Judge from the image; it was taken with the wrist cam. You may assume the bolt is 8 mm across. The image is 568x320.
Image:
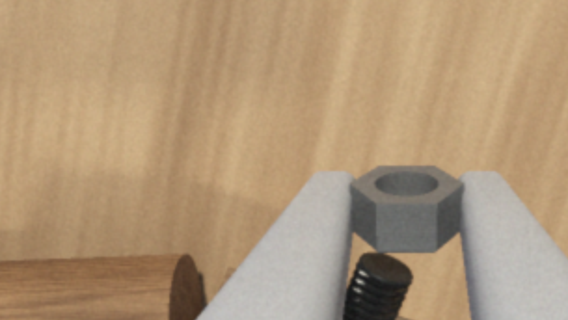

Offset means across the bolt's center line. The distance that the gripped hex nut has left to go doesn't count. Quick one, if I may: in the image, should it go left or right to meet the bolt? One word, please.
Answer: left

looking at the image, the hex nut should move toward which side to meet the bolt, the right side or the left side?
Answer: the left side

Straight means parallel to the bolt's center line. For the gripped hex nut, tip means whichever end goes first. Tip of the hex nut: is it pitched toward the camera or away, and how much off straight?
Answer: Away, 4°

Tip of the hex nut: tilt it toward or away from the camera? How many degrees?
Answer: Toward, 4°

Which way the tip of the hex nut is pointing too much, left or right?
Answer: It points too much to the right.
